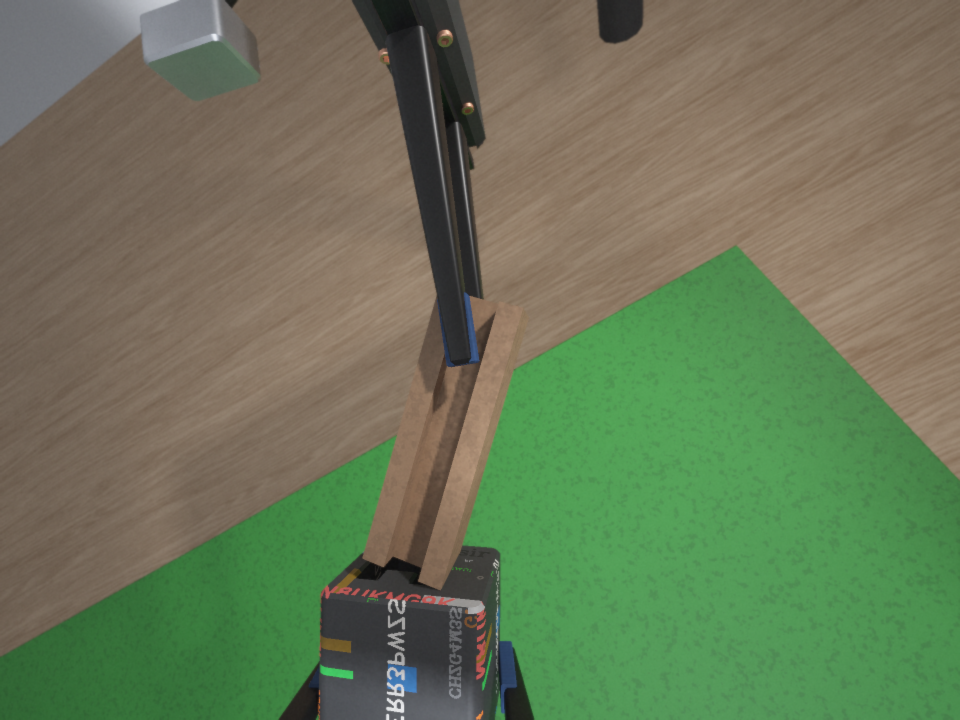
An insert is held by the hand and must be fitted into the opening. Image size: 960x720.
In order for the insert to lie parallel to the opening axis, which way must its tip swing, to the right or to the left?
right
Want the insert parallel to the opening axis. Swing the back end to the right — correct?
no
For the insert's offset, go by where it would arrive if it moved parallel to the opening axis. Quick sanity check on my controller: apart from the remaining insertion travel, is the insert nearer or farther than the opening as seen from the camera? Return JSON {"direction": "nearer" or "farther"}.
{"direction": "nearer"}
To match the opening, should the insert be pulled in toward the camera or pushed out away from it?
Pushed out
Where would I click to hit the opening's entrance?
(408, 561)
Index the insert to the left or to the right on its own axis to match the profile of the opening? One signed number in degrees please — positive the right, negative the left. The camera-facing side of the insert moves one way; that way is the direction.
0
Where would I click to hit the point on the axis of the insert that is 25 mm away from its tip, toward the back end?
(434, 486)
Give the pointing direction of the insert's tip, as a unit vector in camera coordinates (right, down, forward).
[-0.28, 0.96, 0.04]
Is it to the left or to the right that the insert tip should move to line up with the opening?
left
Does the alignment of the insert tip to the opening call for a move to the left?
yes
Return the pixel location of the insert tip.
(415, 554)
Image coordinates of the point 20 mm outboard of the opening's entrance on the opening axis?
(408, 505)
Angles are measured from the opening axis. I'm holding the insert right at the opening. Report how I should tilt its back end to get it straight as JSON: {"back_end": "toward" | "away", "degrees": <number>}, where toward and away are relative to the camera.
{"back_end": "away", "degrees": 7}
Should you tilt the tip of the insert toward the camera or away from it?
toward
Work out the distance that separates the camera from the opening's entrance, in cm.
16.6 cm
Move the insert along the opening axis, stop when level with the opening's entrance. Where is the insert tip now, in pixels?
(414, 567)
